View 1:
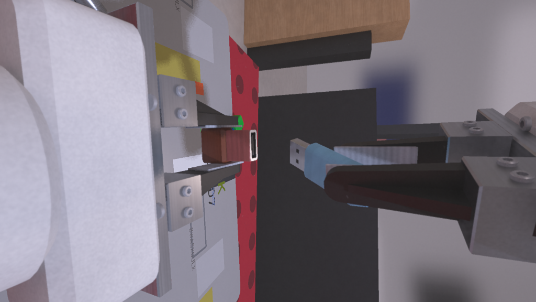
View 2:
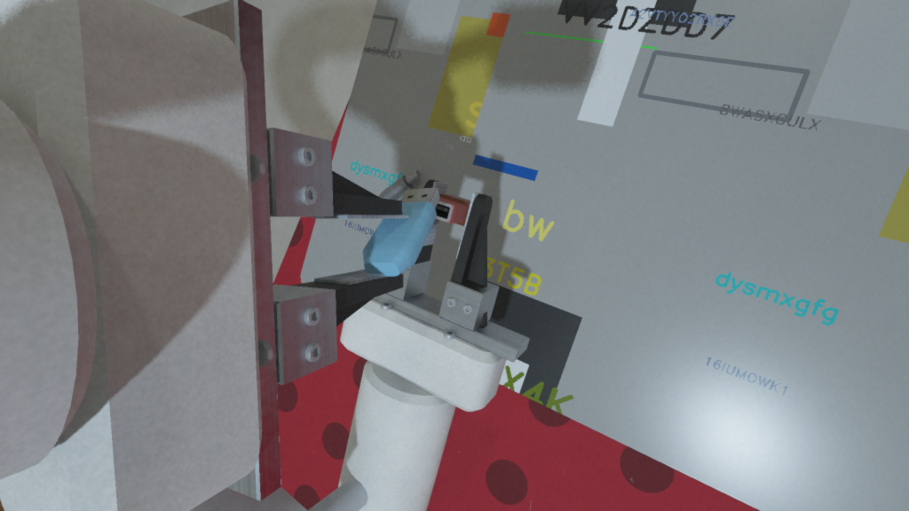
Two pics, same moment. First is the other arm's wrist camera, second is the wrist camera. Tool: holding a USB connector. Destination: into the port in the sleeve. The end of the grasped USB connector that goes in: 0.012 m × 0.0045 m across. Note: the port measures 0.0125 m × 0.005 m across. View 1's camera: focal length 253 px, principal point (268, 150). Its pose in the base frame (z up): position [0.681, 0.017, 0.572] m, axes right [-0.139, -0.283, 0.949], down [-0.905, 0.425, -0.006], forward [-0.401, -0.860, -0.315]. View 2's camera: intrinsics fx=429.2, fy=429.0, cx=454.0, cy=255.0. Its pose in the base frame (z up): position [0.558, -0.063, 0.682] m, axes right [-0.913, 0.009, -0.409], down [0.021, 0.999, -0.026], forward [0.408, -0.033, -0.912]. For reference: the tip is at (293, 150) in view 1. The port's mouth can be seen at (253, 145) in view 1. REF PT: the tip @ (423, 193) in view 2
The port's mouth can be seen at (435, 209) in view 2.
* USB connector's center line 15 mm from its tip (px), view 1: (315, 162)
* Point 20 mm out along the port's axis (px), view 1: (293, 145)
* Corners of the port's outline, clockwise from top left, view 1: (250, 132), (255, 132), (256, 157), (251, 158)
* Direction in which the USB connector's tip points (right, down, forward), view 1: [-0.56, -0.35, 0.75]
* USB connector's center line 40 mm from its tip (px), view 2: (385, 263)
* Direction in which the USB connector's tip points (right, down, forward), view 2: [0.22, -0.61, 0.76]
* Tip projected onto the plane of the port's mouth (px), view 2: (445, 195)
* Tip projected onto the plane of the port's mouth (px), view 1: (259, 150)
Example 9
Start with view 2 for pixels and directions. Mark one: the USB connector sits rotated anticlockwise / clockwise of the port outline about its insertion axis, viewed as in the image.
anticlockwise
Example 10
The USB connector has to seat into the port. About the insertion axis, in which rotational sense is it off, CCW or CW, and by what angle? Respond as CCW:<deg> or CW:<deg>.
CCW:17
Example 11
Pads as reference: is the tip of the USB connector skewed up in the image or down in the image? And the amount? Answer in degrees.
Up, 33°
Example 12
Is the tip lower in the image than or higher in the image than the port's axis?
Higher
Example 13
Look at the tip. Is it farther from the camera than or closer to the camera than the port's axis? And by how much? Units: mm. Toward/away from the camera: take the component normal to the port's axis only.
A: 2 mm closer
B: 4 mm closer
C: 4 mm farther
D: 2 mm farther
B
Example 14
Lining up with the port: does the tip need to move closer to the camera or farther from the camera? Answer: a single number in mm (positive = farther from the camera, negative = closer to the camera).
+4
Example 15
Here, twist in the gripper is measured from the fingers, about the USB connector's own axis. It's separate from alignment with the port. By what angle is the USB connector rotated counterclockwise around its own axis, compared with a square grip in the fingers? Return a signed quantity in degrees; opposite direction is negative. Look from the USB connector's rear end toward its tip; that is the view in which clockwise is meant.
+3
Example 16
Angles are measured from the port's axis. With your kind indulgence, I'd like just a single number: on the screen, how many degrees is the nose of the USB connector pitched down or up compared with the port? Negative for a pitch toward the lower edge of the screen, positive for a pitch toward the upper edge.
+32°
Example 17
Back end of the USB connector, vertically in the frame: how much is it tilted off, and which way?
32°, down
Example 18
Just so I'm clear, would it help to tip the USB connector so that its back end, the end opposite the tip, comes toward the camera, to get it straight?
No
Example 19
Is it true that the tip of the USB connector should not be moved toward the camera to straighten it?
No
